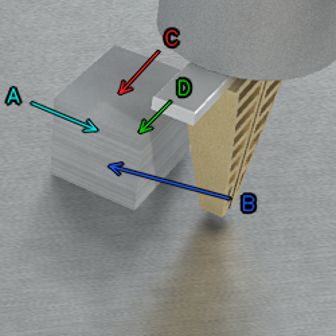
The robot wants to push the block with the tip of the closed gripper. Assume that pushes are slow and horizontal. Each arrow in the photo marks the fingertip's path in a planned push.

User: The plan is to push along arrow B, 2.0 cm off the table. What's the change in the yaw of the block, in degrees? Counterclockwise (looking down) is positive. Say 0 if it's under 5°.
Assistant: -25
